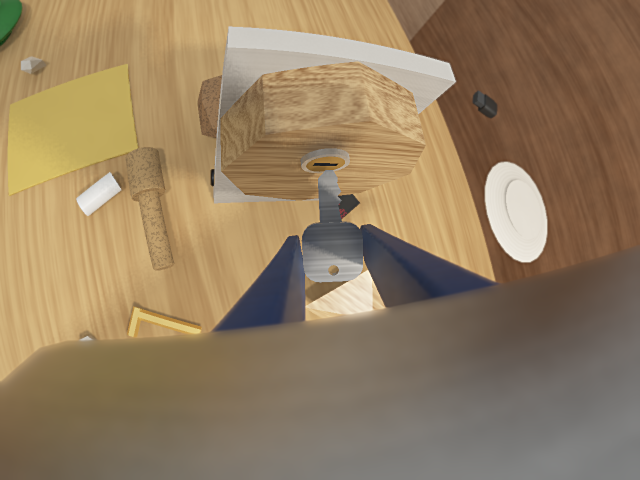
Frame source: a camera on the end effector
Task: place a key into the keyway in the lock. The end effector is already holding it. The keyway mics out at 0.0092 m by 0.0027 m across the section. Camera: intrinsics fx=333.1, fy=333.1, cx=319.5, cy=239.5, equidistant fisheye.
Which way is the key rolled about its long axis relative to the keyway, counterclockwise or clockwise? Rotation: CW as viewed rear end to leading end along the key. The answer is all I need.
Counterclockwise
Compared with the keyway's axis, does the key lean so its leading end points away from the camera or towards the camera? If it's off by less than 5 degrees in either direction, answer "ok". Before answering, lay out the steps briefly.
If it were straight, the key would be seen about 69° from end-on
It's seen about 90° from end-on
Its rear end leans 90 - 69 = 21° away from the camera, so its leading end points towards the camera
=> Towards
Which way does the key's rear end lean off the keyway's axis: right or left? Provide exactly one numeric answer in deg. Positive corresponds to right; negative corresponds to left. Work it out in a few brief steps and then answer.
Leading end at (329, 170)
30 mm back along its center line: (332, 251)
If it were straight, that would be at (339, 252)
The difference has a component of 6.8 px left
At about 2.81 px/mm, that's 6.8 / 2.81 = 2.4 mm
Its rear end leans asin(2.4 / 30) = 5° that way, so its leading end points right
=> -5
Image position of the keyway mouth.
(325, 164)
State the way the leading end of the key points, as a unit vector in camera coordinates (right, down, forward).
[-0.05, -0.98, -0.20]
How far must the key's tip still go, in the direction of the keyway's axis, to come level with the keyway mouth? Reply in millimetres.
3.2 mm
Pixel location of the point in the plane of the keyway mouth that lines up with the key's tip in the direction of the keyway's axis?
(328, 161)
